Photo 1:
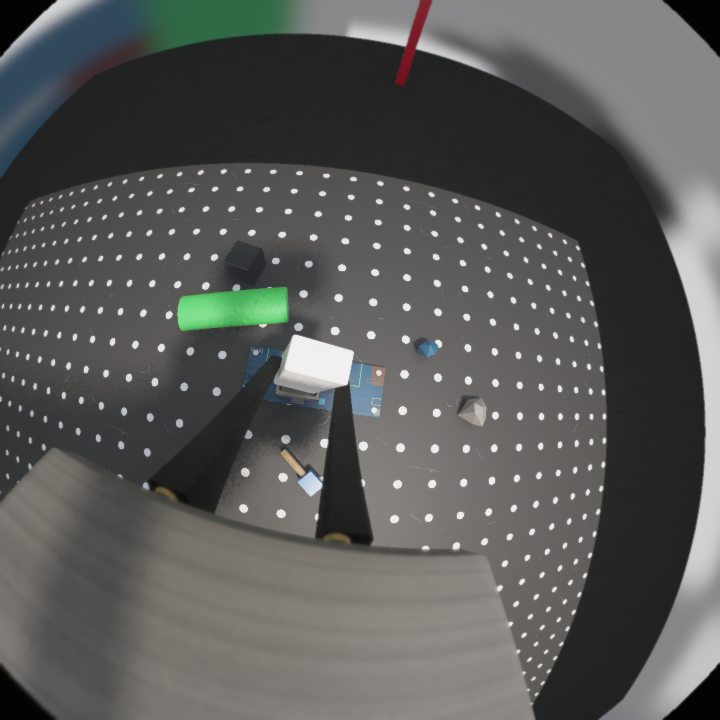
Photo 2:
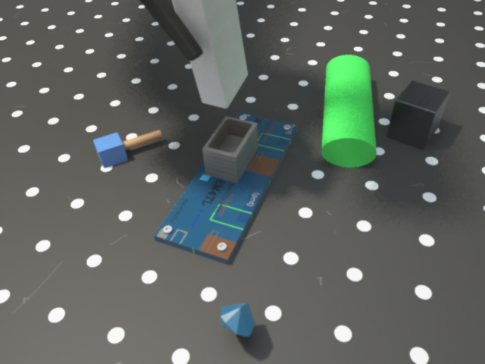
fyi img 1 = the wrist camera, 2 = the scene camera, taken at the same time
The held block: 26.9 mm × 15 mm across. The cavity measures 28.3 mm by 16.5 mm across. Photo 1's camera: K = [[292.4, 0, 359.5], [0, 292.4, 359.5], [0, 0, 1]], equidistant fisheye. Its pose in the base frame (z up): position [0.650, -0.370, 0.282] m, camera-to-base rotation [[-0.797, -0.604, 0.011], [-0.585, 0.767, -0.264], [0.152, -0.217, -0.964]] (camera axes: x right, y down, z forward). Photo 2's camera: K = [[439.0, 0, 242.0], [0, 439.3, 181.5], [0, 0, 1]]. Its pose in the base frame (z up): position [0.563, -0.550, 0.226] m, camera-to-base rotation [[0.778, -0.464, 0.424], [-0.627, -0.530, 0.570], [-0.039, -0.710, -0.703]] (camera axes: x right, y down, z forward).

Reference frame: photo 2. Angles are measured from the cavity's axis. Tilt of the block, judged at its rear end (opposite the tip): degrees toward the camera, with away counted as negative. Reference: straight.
10.5°
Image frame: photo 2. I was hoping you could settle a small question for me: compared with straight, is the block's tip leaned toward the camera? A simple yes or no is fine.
No
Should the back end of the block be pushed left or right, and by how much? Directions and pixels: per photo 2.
Right, 6.2°
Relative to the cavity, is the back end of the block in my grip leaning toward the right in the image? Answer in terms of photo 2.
No
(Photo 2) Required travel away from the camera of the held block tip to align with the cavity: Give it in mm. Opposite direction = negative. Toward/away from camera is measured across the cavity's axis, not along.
0
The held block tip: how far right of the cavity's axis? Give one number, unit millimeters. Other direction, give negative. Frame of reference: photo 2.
-1
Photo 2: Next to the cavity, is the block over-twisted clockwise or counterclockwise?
clockwise
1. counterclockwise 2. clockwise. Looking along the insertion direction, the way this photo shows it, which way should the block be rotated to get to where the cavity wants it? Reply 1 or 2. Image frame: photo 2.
1
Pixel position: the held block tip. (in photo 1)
(296, 377)
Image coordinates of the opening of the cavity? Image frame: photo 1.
(299, 382)
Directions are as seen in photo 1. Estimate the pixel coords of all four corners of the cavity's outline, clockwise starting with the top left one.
(282, 368), (319, 375), (316, 397), (278, 390)
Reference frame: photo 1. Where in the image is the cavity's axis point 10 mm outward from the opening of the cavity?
(298, 380)
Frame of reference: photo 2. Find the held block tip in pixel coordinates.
(225, 87)
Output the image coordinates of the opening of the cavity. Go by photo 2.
(230, 135)
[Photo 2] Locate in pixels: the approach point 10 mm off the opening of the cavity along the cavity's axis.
(229, 121)
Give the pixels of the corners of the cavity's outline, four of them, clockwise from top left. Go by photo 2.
(227, 118), (252, 123), (233, 153), (206, 147)
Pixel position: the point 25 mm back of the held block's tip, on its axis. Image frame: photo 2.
(216, 49)
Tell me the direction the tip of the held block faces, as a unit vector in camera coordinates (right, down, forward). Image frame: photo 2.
[0.13, 0.56, 0.82]
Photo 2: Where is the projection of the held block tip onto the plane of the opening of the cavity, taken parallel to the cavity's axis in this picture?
(228, 135)
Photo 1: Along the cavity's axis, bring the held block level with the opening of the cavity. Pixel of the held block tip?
(299, 384)
